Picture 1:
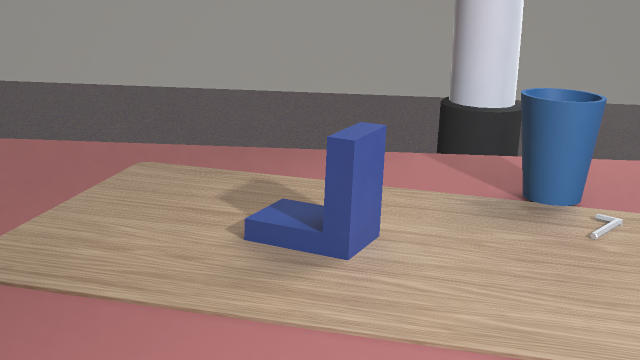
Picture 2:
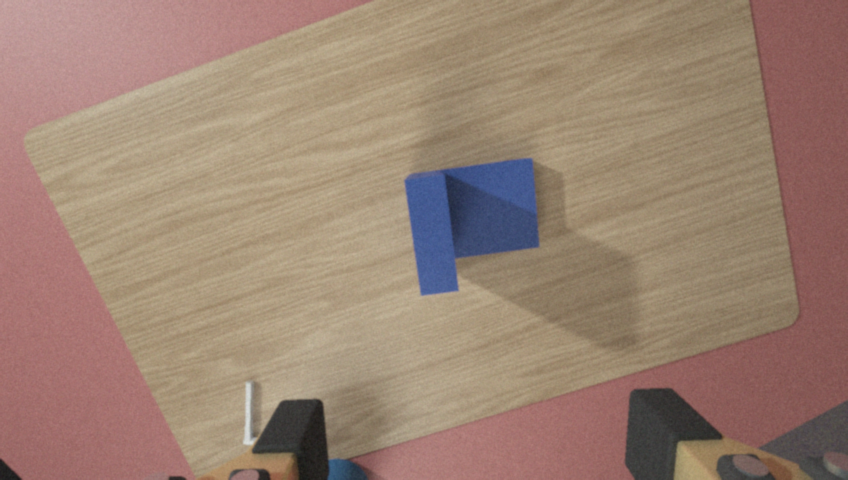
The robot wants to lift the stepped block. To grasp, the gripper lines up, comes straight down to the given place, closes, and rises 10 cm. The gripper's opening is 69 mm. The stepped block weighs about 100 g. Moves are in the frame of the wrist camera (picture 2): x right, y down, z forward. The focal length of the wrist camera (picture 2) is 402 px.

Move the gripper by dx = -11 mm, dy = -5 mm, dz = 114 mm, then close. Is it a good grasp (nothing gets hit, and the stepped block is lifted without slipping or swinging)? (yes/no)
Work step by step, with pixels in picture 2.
Open fingertips: [359, 318] and [493, 314]
Their height above the table: 56 mm
Way in: clear.
Between the pads: nothing. They close 9 mm to the side of it.
Answer: no
